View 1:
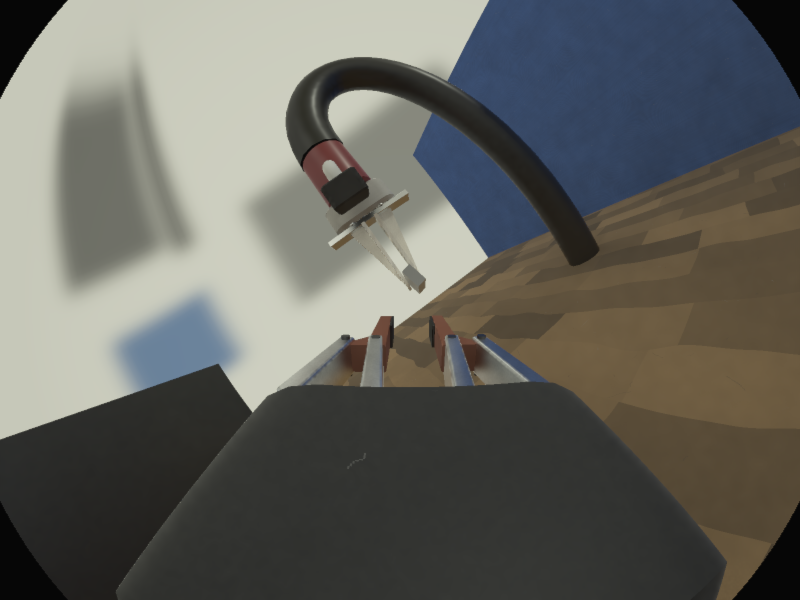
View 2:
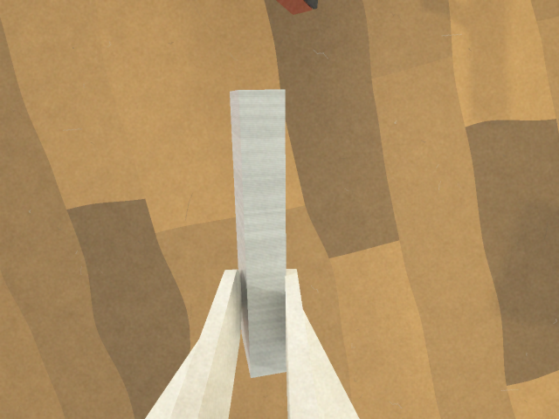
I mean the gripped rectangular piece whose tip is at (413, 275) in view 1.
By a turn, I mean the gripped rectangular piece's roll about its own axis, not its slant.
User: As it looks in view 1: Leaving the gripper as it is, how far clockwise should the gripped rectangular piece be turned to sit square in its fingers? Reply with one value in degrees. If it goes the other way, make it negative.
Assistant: 12.6
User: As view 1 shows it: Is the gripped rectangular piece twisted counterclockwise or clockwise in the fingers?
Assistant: counterclockwise
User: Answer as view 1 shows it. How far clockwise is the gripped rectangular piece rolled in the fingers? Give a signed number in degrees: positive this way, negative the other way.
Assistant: -12.6
